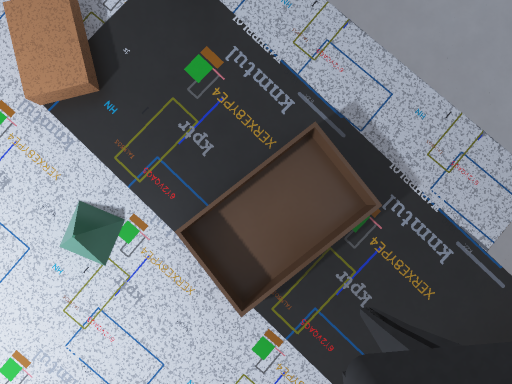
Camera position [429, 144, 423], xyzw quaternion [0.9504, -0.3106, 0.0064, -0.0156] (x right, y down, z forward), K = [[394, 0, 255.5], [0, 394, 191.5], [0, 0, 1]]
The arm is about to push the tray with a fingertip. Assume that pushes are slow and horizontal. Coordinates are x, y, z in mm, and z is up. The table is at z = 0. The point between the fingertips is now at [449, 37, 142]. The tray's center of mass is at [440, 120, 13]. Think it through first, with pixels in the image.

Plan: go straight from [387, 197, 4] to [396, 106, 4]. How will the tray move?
Center of mass: [277, 217]
Path: [193, 188] to [250, 252]
Looking along the push, its line passes 46 mm right of the center of mass.
Pushing on the right turns it counterclockwise.
Answer: It slides, and turns counterclockwise by about 30° (seen from above).
